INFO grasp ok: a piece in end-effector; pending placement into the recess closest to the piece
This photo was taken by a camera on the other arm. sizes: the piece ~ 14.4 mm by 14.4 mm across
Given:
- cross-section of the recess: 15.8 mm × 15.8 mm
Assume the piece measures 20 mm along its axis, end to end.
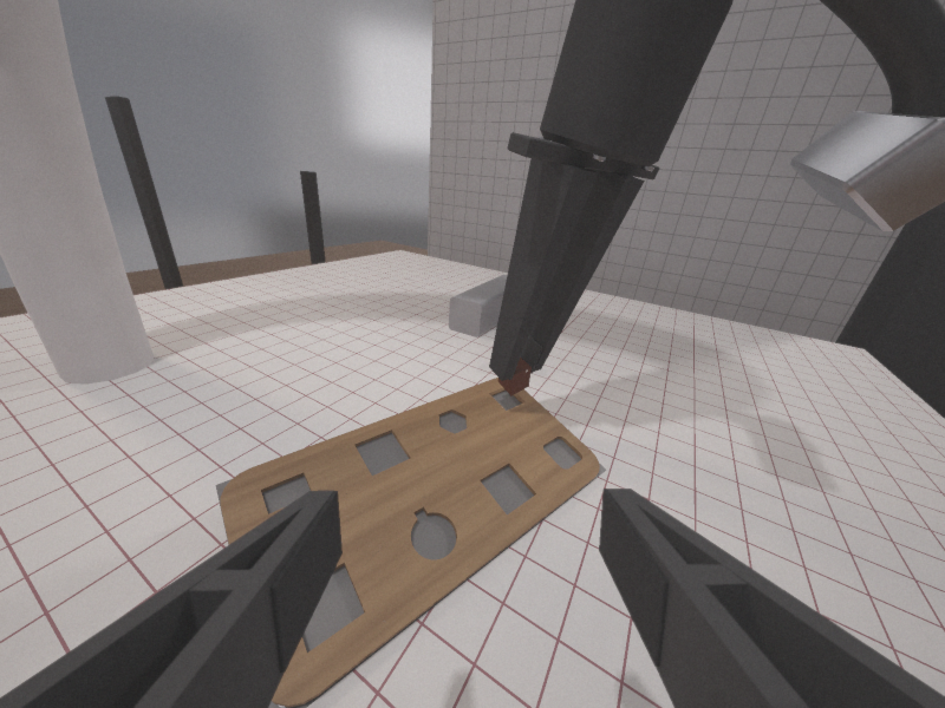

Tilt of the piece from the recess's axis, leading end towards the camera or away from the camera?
Away
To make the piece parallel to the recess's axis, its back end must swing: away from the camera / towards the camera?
Away
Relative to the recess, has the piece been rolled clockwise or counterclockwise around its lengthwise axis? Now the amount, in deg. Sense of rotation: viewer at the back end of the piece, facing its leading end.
Clockwise, 4°
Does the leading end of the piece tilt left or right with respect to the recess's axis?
Right
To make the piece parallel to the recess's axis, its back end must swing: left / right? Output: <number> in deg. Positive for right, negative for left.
9
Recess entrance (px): (507, 398)
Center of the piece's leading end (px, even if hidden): (513, 384)
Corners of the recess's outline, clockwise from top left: (491, 394), (508, 387), (523, 401), (506, 409)
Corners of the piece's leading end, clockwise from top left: (499, 382), (515, 374), (527, 387), (511, 395)
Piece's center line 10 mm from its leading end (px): (514, 374)
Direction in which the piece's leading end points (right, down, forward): [0.02, 0.72, 0.70]
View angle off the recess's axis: 50°
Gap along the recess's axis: 11.6 mm
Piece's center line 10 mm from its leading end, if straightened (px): (517, 373)
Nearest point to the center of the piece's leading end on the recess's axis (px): (512, 385)
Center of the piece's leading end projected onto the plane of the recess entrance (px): (508, 397)
